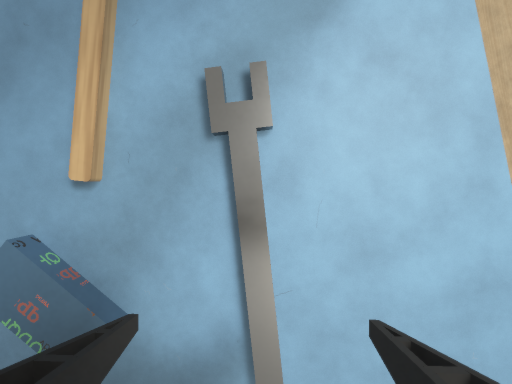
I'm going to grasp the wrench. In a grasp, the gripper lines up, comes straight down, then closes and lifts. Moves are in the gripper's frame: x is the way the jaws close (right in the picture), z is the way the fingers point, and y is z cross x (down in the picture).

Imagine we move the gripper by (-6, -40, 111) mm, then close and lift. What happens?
It's held firmly, and lifts cleanly.

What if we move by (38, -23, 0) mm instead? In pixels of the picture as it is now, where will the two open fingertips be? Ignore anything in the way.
(217, 276) and (453, 281)

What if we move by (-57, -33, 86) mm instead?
(118, 225) and (254, 227)
